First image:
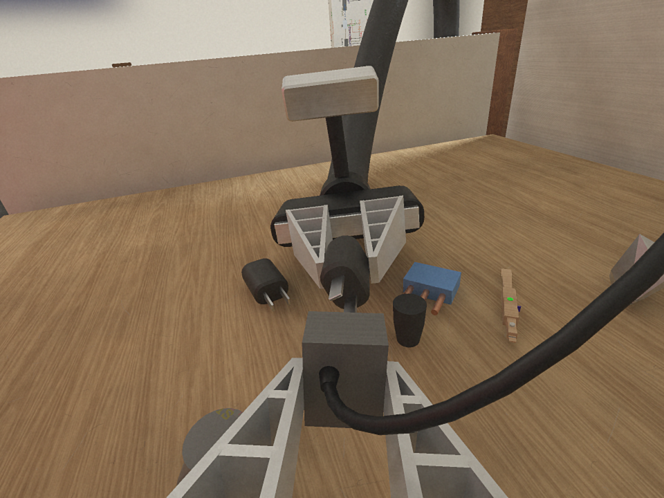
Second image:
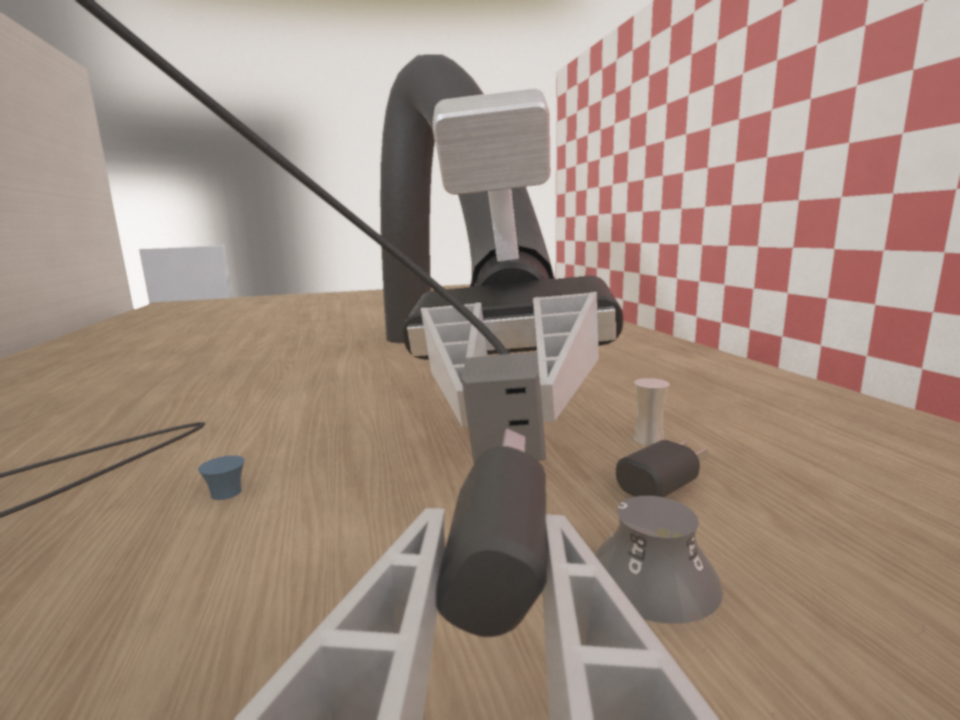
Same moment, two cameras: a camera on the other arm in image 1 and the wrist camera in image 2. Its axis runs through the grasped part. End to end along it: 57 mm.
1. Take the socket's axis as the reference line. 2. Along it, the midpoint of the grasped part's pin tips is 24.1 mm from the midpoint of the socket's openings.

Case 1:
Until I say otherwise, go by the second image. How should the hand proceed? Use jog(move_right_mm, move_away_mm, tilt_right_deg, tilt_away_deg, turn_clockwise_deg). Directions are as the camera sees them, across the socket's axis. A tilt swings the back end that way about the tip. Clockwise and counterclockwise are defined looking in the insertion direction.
jog(3.3, -2.5, 2, 1, -31)

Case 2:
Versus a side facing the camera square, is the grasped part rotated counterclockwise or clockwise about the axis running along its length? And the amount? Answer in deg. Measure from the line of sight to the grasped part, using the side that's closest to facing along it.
19.3° clockwise

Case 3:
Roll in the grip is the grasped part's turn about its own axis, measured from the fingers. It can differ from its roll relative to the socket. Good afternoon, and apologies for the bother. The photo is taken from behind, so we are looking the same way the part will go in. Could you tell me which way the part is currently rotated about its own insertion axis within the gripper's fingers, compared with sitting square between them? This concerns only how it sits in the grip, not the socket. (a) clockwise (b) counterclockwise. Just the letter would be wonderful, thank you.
a

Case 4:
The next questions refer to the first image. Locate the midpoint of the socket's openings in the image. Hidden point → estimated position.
(332, 337)

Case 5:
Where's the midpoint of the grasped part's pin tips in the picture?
(342, 308)

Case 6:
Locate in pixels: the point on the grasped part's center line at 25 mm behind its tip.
(345, 281)

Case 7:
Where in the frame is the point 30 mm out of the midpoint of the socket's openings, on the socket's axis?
(335, 297)

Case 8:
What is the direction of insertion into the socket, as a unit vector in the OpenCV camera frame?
[-0.05, 0.38, -0.92]

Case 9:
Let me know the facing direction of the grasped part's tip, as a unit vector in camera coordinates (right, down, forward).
[-0.09, 0.39, -0.92]

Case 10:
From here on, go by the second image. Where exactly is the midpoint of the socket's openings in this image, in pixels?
(517, 407)

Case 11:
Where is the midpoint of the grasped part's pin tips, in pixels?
(506, 449)

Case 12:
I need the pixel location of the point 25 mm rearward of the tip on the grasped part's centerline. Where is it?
(499, 499)

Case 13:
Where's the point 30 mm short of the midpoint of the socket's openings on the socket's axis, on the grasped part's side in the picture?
(516, 453)

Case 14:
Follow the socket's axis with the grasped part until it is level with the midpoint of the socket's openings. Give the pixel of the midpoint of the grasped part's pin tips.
(507, 412)

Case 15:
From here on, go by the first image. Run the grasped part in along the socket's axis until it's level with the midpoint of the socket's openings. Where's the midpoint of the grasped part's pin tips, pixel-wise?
(341, 342)

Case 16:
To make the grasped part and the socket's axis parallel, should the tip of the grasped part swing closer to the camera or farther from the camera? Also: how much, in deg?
1.1° closer
